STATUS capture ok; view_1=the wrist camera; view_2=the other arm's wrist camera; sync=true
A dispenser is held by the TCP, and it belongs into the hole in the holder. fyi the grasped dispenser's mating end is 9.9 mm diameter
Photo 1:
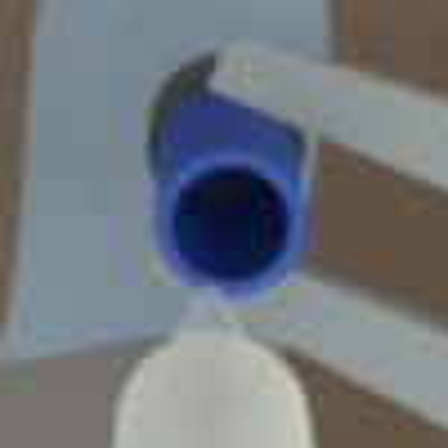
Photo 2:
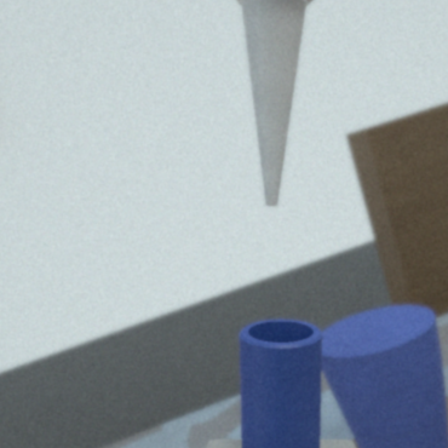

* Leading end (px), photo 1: (210, 298)
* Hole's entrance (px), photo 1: (230, 224)
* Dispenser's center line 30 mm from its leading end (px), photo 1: (212, 418)
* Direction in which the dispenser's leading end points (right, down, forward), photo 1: [0.00, -0.14, 0.99]
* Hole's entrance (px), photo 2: (280, 331)
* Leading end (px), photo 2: (271, 205)
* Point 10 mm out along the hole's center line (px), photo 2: (280, 273)
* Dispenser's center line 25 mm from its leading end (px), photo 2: (273, 40)
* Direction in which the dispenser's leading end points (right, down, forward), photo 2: [-0.01, 0.97, 0.24]
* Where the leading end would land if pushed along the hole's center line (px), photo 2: (272, 328)
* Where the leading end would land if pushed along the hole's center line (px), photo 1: (209, 232)
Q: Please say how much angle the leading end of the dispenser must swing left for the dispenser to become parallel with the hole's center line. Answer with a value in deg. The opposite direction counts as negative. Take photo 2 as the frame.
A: -1
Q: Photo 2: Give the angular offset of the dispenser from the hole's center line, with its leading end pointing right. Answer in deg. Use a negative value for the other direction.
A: -1
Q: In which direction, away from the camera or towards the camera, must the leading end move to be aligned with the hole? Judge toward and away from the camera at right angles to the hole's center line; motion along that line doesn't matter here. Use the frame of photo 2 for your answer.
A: Towards
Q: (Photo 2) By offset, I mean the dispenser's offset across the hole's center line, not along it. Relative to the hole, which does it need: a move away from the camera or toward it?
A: toward
